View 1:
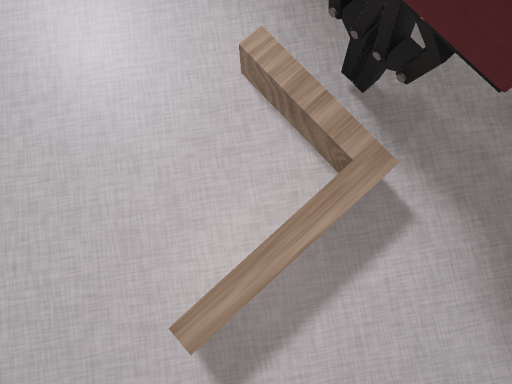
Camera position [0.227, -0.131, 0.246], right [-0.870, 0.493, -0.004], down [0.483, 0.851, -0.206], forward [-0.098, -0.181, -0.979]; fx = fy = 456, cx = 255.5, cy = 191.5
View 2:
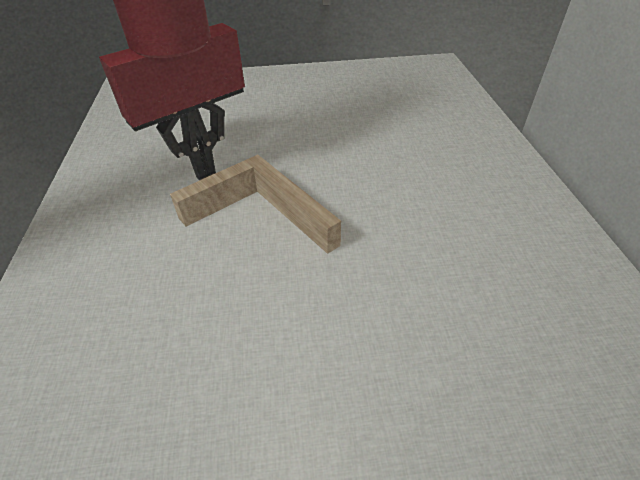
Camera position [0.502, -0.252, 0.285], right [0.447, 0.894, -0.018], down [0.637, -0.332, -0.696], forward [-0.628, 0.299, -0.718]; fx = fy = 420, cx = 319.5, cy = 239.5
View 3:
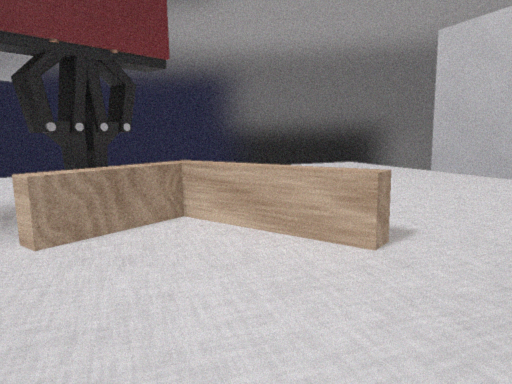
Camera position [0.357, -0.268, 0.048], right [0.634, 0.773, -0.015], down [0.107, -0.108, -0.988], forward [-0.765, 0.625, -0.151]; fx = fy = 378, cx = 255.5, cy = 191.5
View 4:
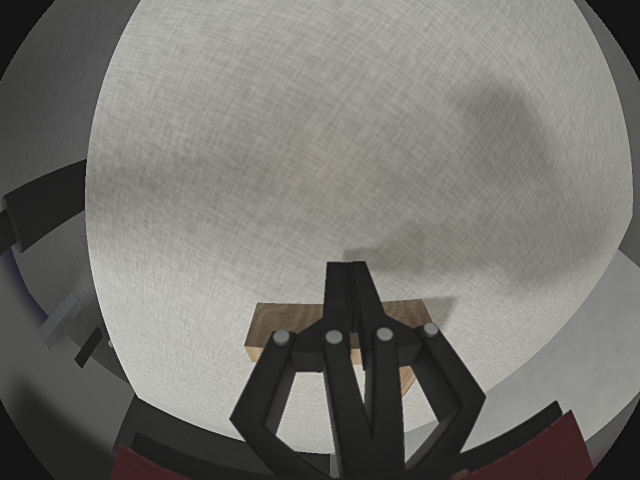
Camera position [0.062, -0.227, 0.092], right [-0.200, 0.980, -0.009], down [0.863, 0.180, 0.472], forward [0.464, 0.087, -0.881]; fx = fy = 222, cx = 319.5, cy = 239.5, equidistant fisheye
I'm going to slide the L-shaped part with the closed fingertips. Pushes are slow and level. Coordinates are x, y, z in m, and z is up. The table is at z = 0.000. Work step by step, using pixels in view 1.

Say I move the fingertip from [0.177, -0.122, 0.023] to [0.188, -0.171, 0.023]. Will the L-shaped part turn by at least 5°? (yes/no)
Center of mass: [292, 188]
Path: [356, 250] to [286, 176]
The line of the push goes through the center of mass.
That leaves almost no lever to turn it.
Answer: no
